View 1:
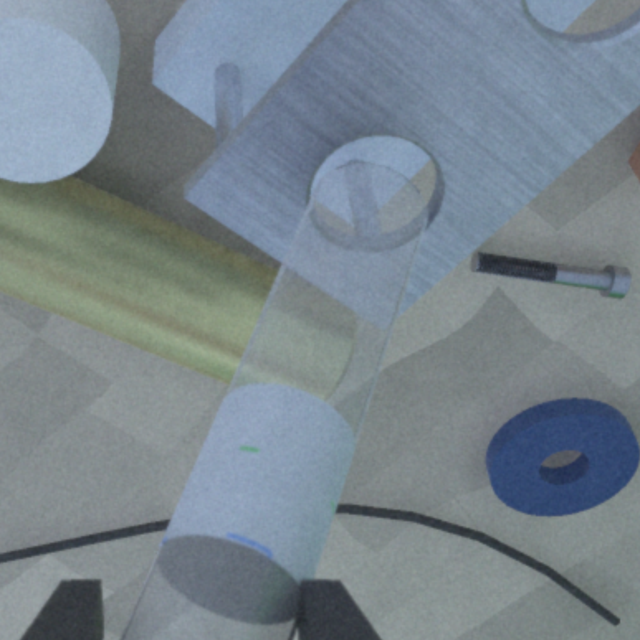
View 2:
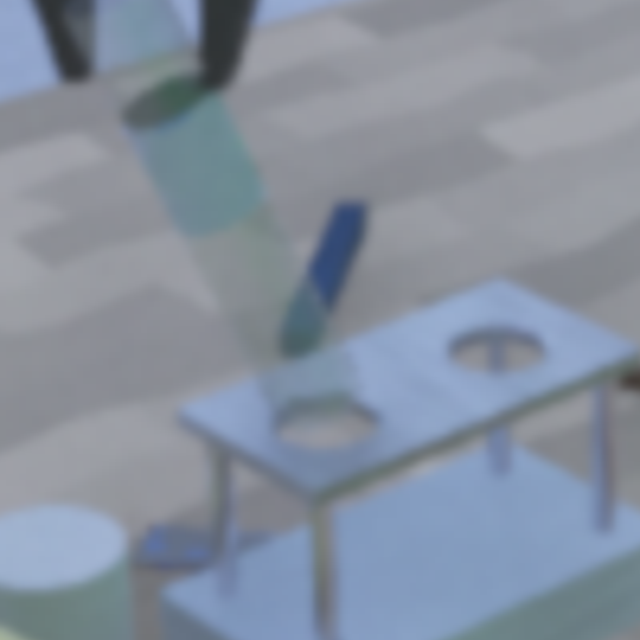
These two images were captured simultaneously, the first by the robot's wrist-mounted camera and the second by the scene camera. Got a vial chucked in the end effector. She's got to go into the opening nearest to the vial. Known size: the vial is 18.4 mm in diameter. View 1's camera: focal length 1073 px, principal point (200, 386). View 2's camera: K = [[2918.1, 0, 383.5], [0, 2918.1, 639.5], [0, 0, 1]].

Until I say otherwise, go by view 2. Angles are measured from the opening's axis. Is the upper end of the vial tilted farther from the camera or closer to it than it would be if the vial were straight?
closer
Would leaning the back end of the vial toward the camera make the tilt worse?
Yes
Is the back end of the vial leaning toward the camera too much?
Yes
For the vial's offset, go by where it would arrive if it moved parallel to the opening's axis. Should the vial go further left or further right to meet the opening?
right
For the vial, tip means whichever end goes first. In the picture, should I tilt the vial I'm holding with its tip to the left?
Yes
